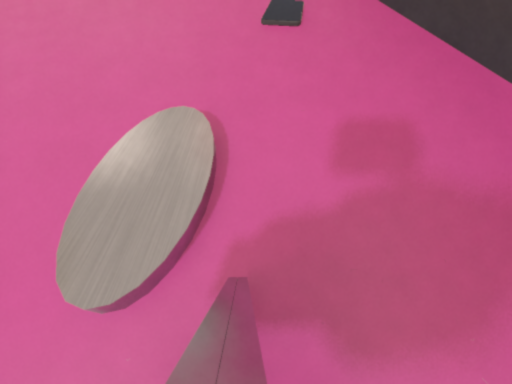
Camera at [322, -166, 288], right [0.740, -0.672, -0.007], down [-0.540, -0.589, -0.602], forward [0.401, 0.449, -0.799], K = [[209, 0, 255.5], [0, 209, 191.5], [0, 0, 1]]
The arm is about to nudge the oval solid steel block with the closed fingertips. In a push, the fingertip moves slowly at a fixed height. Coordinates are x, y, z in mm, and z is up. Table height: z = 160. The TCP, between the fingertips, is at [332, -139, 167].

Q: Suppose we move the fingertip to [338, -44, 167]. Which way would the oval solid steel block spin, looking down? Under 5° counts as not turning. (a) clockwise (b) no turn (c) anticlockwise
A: b

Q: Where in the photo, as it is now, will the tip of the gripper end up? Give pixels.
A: [163, 182]
